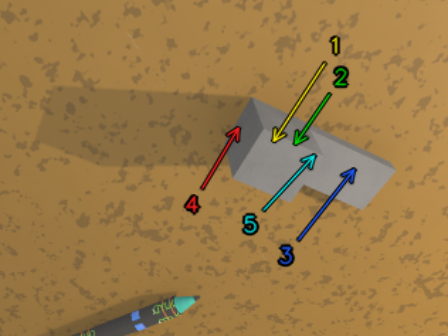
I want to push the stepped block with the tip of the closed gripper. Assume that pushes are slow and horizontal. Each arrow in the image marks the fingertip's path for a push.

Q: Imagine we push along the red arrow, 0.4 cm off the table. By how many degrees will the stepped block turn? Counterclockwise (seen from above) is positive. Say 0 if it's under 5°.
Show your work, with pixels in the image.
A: The push goes from (202, 188) to (238, 128).
In the image, it goes mostly up.
The center of mass is at (291, 155). Projected to the push's height, it's at (286, 144).
The push's line passes left of the center of mass.
Pushing up, left of the center of mass, turns it clockwise.
Answer: -24
